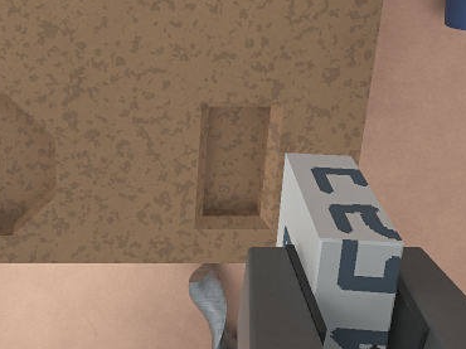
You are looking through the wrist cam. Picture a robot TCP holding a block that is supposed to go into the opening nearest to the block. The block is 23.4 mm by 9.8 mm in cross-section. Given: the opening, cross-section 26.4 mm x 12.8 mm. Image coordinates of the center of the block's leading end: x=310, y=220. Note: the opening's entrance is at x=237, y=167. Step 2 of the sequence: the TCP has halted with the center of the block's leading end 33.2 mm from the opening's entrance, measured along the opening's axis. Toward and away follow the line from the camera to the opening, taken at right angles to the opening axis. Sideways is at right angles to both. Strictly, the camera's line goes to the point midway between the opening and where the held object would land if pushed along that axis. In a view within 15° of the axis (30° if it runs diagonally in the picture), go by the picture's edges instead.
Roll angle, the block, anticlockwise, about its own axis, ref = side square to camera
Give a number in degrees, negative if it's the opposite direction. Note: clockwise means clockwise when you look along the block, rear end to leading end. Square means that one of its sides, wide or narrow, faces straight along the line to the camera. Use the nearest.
-24

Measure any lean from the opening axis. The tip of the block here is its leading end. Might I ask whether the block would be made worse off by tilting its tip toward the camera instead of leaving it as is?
No

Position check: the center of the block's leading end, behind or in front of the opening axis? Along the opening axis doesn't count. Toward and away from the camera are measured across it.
In front

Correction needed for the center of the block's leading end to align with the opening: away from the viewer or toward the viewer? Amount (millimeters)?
Away, 5.9 mm

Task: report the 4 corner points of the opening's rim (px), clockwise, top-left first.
x=211, y=110, x=273, y=110, x=262, y=221, x=203, y=221

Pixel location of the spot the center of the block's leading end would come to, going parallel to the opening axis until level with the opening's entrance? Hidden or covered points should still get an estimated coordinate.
x=259, y=130

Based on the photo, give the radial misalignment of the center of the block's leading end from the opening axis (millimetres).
9.5 mm
